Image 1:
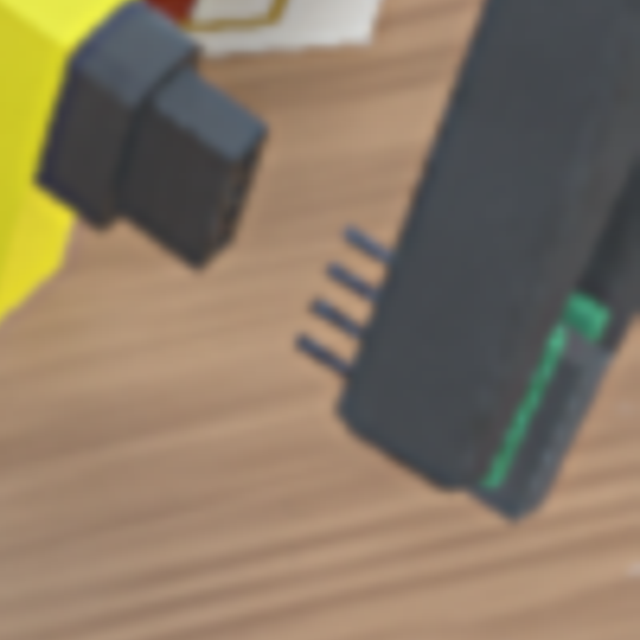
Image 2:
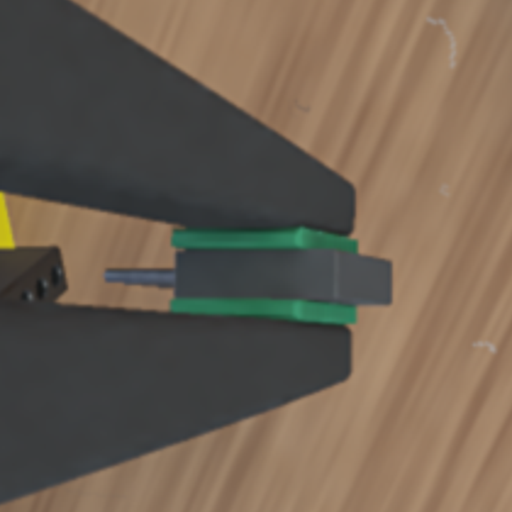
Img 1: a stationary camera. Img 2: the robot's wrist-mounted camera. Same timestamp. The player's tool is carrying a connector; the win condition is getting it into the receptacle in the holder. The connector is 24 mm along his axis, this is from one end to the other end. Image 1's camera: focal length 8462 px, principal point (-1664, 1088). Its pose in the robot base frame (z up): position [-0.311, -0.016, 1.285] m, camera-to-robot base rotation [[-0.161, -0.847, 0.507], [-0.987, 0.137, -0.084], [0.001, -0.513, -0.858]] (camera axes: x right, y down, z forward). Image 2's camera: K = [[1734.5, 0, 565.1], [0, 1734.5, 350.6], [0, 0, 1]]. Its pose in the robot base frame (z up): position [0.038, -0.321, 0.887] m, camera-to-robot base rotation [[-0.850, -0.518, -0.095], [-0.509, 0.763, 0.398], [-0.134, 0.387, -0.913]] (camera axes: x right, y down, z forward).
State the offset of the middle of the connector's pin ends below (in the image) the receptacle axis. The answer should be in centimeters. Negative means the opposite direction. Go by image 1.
0.13
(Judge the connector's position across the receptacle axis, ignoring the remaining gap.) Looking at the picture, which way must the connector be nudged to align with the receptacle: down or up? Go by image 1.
Up
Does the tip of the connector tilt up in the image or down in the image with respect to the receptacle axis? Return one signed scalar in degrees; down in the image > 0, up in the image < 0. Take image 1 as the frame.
3
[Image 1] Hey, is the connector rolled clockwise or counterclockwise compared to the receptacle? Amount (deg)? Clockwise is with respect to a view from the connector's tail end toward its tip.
clockwise, 24°
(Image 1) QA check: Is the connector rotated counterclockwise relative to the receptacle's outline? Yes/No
No
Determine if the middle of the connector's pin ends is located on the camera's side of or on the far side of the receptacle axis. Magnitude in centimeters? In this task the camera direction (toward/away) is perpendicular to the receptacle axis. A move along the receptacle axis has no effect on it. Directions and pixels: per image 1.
far side, 0.25 cm
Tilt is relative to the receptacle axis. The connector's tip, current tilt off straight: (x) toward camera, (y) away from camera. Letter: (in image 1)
y
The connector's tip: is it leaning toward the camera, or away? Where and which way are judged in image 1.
away
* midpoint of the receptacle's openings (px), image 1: (235, 202)
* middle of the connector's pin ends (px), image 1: (322, 286)
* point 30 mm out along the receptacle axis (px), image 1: (535, 419)
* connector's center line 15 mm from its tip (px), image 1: (474, 383)
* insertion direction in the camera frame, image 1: [-0.71, -0.61, 0.36]
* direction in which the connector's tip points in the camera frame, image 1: [-0.70, -0.56, 0.44]
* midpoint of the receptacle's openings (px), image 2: (34, 295)
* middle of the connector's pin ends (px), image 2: (134, 278)
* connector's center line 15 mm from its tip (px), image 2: (278, 278)
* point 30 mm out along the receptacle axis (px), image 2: (335, 286)
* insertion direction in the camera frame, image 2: [-0.99, 0.02, 0.15]
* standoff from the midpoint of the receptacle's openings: 0.92 cm
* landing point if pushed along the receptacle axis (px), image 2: (45, 281)
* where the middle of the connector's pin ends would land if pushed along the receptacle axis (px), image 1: (232, 220)
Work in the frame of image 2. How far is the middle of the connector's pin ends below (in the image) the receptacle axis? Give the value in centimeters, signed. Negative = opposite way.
-0.13
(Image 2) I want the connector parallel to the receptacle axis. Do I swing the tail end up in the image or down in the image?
up
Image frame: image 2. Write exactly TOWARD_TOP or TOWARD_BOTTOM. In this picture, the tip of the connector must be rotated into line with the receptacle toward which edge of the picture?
TOWARD_BOTTOM
